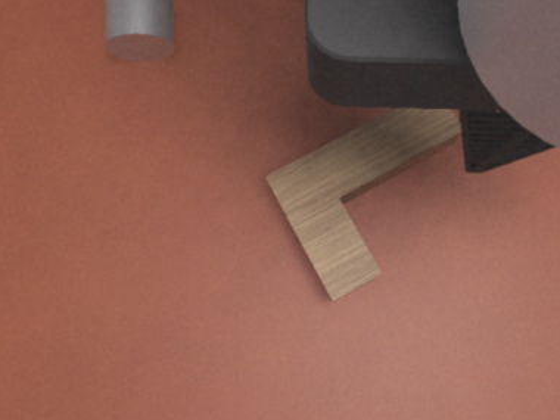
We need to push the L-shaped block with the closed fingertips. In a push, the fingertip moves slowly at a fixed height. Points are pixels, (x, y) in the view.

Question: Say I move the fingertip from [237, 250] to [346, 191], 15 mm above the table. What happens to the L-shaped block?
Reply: It slides along with almost no turn.
